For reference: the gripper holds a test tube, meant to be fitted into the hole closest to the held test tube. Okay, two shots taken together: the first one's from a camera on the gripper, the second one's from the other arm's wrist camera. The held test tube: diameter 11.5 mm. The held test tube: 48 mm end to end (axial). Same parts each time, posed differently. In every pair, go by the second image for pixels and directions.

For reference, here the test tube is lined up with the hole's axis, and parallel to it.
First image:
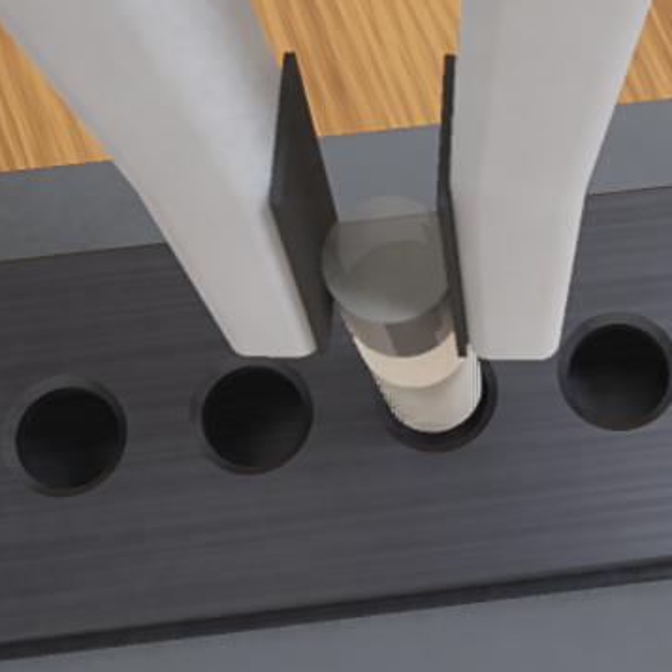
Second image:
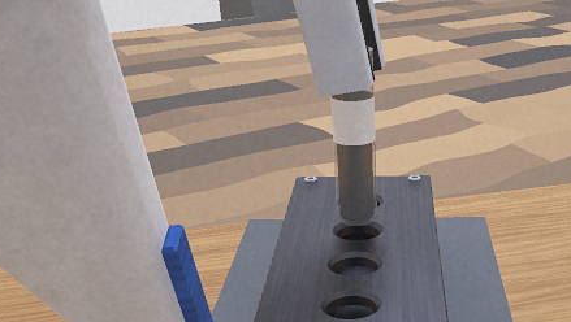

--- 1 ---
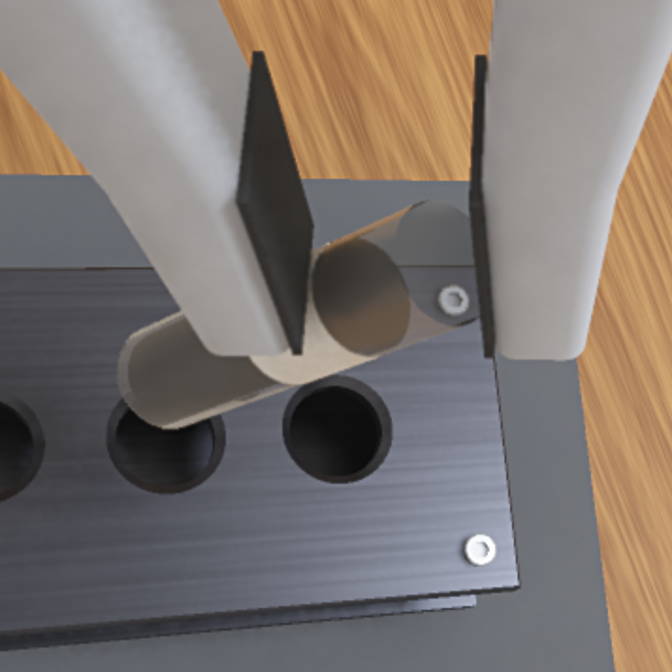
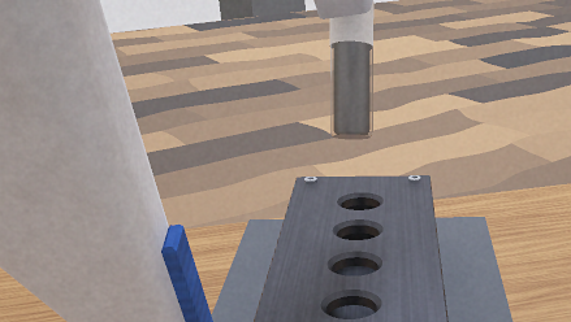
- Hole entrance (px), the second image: (357, 229)
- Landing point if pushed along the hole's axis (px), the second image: (355, 234)
